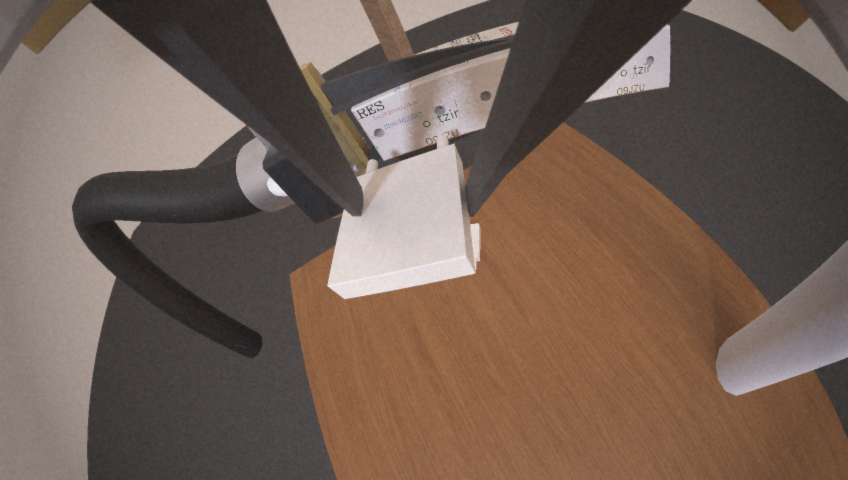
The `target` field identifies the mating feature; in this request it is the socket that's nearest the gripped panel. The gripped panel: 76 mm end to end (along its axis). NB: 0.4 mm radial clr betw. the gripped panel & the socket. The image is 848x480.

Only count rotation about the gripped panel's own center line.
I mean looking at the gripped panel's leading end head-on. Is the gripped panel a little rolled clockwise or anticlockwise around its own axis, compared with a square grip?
Clockwise
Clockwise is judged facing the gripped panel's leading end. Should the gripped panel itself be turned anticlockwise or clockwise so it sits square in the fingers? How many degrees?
Anticlockwise, 22.7°
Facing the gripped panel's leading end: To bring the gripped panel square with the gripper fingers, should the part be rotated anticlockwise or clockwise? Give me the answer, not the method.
Anticlockwise
